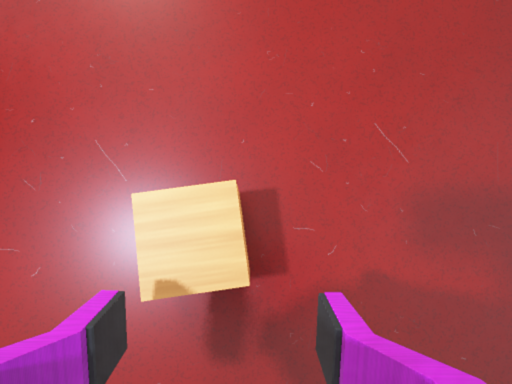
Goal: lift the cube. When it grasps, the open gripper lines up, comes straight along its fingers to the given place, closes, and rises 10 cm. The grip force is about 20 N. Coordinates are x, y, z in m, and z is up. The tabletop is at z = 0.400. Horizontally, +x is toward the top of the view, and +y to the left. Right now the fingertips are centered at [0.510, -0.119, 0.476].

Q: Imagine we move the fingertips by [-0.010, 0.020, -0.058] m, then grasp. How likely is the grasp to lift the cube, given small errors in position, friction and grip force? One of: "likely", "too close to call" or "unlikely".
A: unlikely
